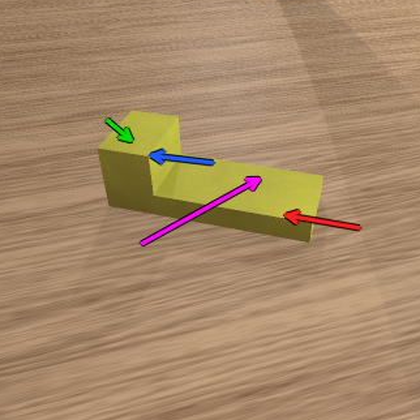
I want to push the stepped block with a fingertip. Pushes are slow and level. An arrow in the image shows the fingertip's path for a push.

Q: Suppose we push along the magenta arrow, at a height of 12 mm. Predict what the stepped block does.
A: It slides, and turns counterclockwise by about 35° (seen from above).
